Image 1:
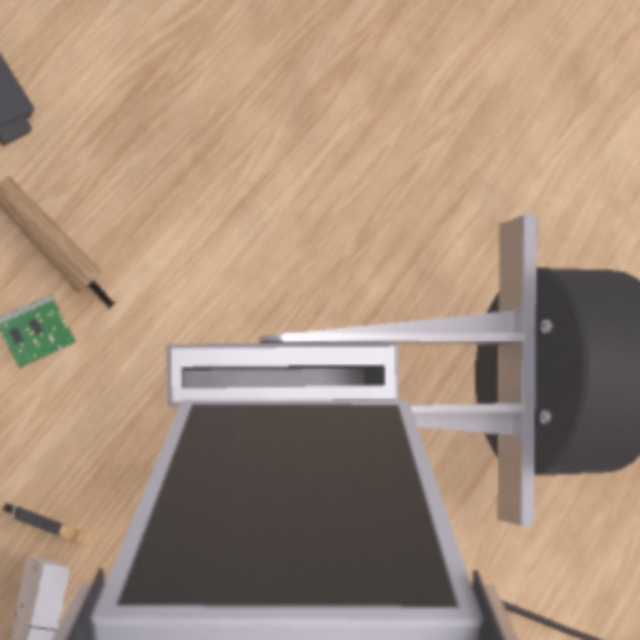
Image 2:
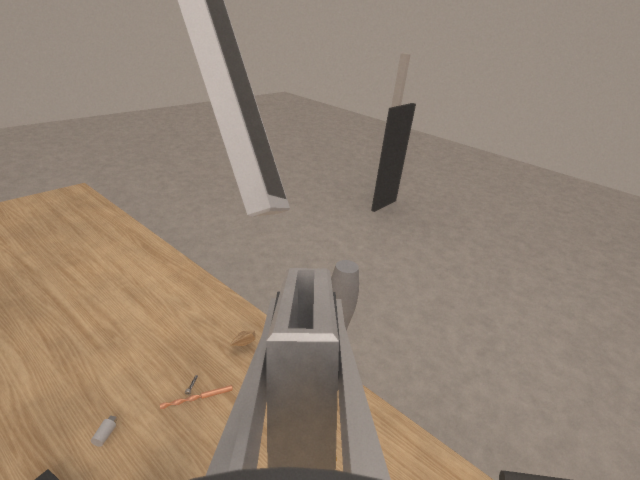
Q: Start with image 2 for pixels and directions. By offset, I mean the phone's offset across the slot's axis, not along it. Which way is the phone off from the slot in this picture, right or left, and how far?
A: Left, 11.6 mm
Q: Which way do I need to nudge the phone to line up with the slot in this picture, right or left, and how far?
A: Right, 11.6 mm
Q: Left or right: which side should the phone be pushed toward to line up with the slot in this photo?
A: right
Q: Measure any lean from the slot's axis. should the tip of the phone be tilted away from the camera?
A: yes
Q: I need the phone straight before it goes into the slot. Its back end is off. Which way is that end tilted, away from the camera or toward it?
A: Away from the camera.
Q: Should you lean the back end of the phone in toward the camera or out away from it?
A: toward
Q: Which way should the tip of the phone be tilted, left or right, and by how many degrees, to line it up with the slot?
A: Left, 18 degrees
